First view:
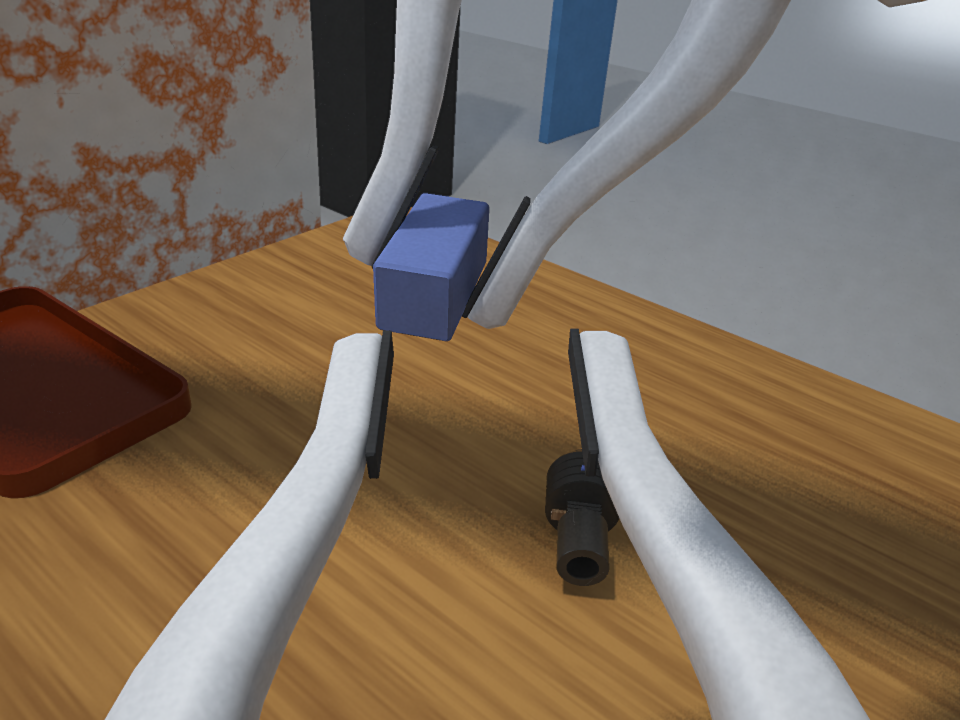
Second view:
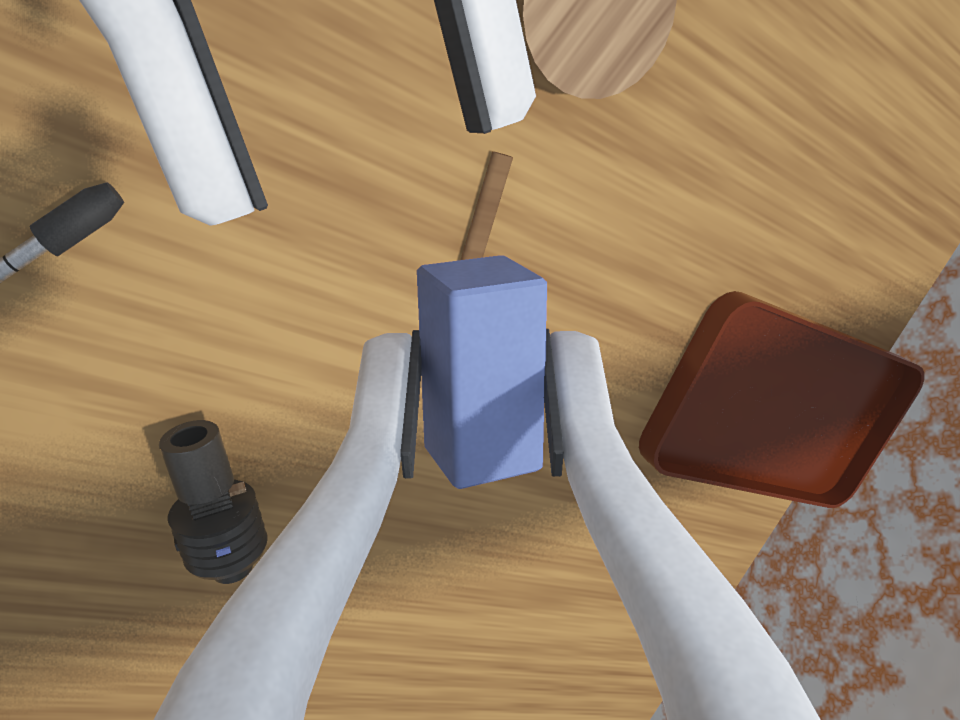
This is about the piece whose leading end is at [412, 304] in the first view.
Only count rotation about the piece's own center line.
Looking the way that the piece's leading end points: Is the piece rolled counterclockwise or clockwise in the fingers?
clockwise
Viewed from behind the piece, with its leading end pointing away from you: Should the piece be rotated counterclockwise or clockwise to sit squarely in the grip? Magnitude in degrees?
counterclockwise, 23°
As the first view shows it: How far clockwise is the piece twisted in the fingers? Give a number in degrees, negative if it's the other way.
-23
